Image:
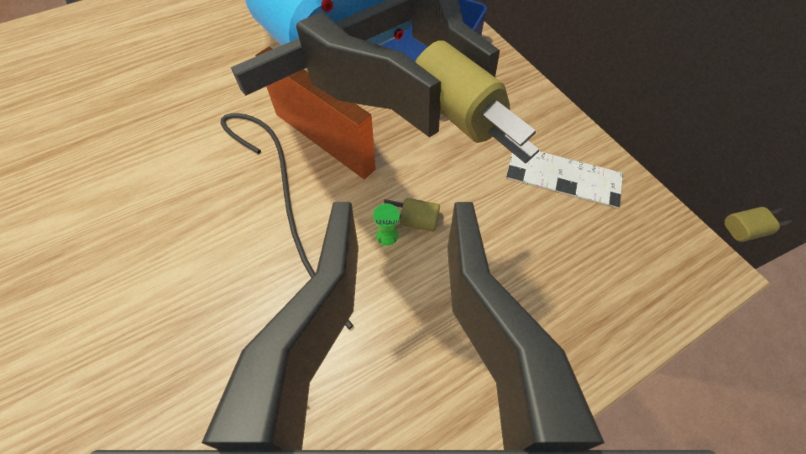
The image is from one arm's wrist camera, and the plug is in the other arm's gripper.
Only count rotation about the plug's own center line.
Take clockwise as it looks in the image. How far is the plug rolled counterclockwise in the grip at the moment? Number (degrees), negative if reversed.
25

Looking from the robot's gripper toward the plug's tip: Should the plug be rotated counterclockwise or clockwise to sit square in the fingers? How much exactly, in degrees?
counterclockwise, 25°

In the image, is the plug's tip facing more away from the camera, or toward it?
toward

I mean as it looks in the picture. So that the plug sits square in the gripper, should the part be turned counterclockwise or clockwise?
clockwise

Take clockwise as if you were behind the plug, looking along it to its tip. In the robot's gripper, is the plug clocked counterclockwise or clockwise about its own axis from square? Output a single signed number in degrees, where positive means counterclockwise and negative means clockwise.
-25
